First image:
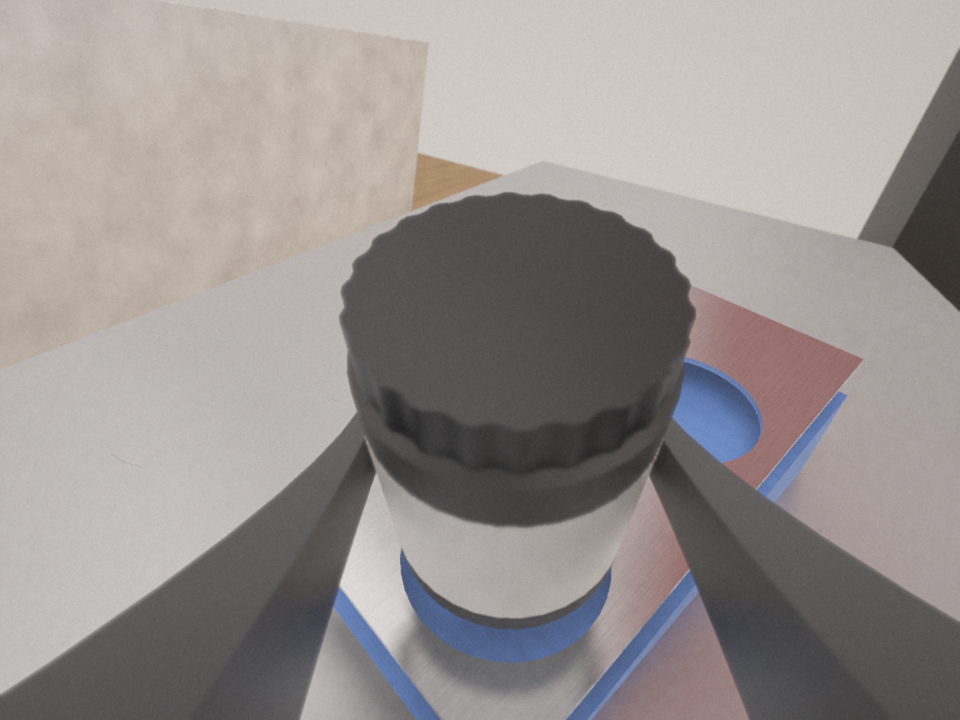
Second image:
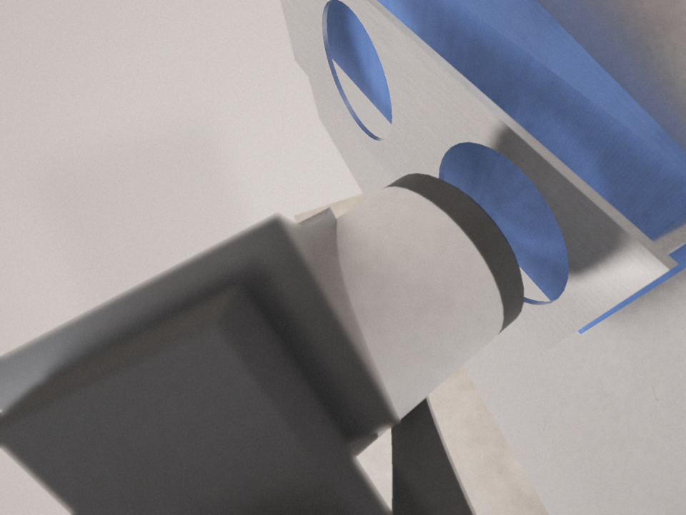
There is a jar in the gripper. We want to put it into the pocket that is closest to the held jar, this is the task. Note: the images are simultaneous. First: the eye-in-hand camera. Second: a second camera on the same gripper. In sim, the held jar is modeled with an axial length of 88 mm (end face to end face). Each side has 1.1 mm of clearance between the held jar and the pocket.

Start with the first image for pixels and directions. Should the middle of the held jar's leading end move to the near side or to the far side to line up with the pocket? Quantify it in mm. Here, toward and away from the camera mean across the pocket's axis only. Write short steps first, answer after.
The first image: leading end at (508, 515), pocket at (505, 551)
The second image: leading end at (451, 249), pocket at (492, 226)
Let g be the gap along the axis, d the offset away from the first image's camera, and s the offset to the right in the first image
s ≈ -0.1 mm
In the first image it looks 10.2 mm out along the axis: 0.53 g + 0.85 d = 10.2
In the second image it looks 16.3 mm out along the axis: 0.88 g + 0.41 d - 0.24 s = 16.3
Solving: g = 18.2 mm, d = 0.7 mm
=> near side, 0.7 mm
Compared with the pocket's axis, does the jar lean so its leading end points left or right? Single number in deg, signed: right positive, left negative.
+1
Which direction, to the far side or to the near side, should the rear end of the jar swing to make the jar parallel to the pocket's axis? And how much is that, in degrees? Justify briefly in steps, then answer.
Leading end at (508, 515)
50 mm back along its center line: (510, 414)
If it were straight, that would be at (517, 388)
The difference has a component of 24.1 px to the near side
At about 2.95 px/mm, that's 24.1 / 2.95 = 8.2 mm
Its rear end leans asin(8.2 / 50) = 9° that way, so its leading end points to the far side
=> far side, 9°
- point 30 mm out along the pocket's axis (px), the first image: (510, 491)
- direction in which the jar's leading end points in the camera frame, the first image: [0.03, 0.67, 0.74]
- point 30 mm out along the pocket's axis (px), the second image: (424, 266)
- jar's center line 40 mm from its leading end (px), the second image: (365, 313)
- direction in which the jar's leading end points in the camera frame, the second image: [0.80, -0.54, 0.27]
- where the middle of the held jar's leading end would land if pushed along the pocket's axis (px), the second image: (491, 226)
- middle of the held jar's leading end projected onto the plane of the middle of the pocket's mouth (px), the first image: (505, 549)
